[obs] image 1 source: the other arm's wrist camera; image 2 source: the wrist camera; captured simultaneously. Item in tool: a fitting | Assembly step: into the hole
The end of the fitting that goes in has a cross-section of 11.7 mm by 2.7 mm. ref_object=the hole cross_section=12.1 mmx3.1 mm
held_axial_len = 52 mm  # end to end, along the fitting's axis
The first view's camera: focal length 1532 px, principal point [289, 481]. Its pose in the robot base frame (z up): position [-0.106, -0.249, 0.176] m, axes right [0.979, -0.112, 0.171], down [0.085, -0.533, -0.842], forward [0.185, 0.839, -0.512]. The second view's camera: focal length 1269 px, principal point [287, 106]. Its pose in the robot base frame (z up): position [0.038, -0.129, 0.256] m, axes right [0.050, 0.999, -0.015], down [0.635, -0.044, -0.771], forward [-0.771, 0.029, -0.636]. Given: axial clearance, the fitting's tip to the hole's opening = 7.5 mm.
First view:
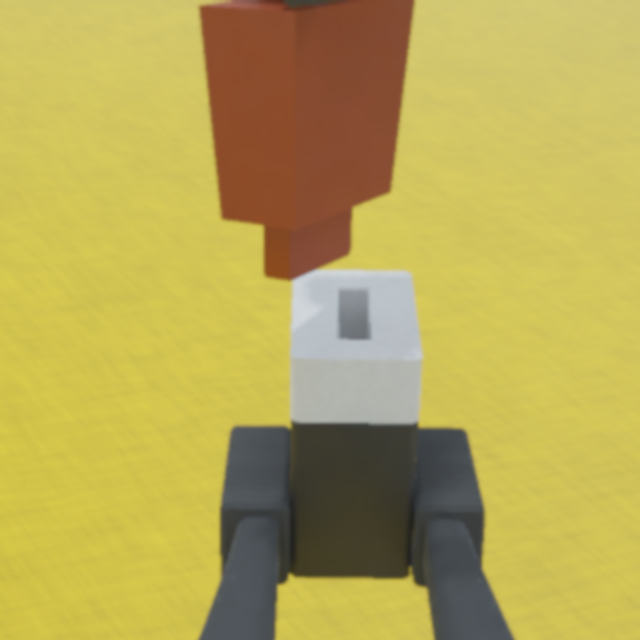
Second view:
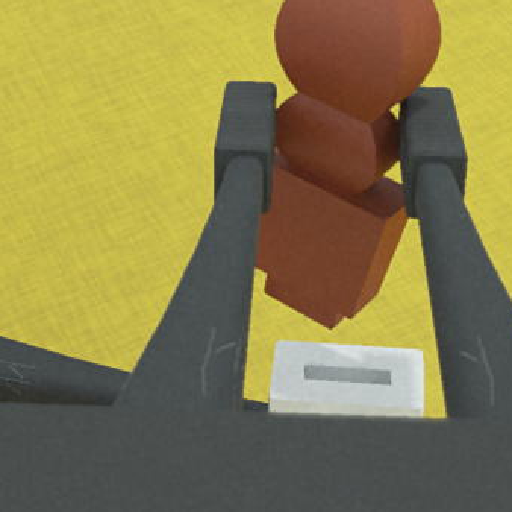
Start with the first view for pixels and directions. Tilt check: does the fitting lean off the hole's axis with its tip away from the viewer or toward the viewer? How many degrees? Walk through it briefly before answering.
If it were straight, the fitting would be seen about 68° from end-on
It's seen about 76° from end-on
Its tail end leans 76 - 68 = 8° away from the viewer, so its tip points toward the viewer
=> Toward, 8 deg
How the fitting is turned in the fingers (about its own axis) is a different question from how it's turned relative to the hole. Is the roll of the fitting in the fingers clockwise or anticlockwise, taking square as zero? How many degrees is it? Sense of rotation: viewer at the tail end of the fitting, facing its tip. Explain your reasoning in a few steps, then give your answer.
Across its tip, its midline runs from [296, 264] to [320, 268]
Square in the fingers, that would run from [294, 266] to [322, 266]
So it's rolled about 32° clockwise
=> Clockwise, 32 deg
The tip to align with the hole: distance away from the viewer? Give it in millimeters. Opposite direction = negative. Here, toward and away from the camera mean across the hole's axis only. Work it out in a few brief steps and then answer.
The first view: tip at [308, 266], hole at [354, 312]
The second view: tip at [302, 307], hole at [347, 373]
Let g be the gap along the axis, d the offset away from the first view's camera, and s the offset to the right in the first view
s ≈ -4.4 mm
In the first view it looks 4.0 mm out along the axis: 0.92 g + 0.4 d + 0.01 s = 4.0
In the second view it looks -6.8 mm across the axis (right is positive): 1.0 d - 0.02 s = -6.8
Solving: g = 7.4 mm, d = -6.9 mm
=> 6.9
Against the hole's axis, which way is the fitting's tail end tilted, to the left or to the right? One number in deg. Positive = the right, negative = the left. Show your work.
Tip at [308, 266]
20 mm back along its center line: [312, 36]
If it were straight, that would be at [311, 42]
The difference has a component of 0.5 px to the right
At about 11.84 px/mm, that's 0.5 / 11.84 = 0.0 mm
Its tail end leans asin(0.0 / 20) = 0° that way
=> 0
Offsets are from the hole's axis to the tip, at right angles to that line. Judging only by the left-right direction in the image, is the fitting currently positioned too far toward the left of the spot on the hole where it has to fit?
Yes
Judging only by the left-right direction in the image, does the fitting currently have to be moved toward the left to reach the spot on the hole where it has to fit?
No
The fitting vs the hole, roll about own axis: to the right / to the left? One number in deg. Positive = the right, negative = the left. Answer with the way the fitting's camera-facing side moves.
-29
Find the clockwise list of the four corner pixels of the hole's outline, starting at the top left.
[337, 287], [368, 288], [372, 338], [339, 338]
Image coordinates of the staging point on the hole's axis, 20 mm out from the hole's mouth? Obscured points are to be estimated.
[360, 107]
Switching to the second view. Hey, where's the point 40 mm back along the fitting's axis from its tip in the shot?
[353, 58]
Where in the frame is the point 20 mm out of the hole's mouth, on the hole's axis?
[354, 257]
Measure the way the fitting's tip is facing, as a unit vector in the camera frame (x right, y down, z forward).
[-0.15, 0.85, 0.51]
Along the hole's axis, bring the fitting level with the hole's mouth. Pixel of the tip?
[301, 348]
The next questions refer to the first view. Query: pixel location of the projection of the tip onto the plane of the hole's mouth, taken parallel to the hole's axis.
[307, 341]
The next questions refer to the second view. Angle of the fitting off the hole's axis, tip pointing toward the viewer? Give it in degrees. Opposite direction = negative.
0
